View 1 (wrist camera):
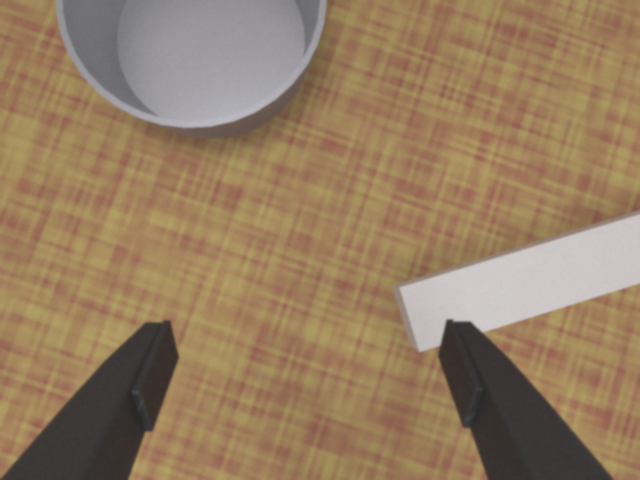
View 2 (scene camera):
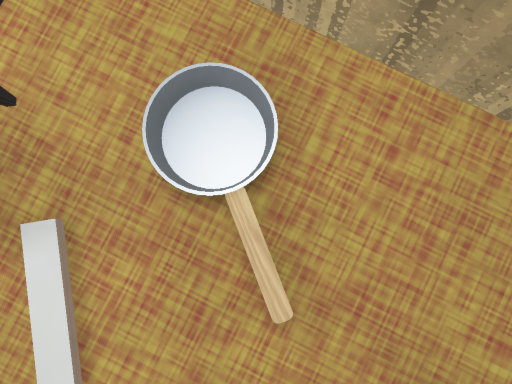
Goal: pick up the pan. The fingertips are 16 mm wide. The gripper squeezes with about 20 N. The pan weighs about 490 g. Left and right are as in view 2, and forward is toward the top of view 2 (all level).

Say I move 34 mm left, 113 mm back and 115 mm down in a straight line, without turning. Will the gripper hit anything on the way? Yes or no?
Yes
